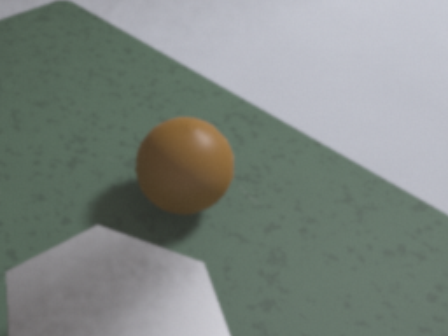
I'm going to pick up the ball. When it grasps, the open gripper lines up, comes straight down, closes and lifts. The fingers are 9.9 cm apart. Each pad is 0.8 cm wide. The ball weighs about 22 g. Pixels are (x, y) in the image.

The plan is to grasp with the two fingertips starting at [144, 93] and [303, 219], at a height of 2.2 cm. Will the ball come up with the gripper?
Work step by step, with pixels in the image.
Way in: clear.
The fingers overlap it by 1.3 cm from their tips.
They meet a corner or a slope.
That's too steep for friction to hold.
Answer: No.
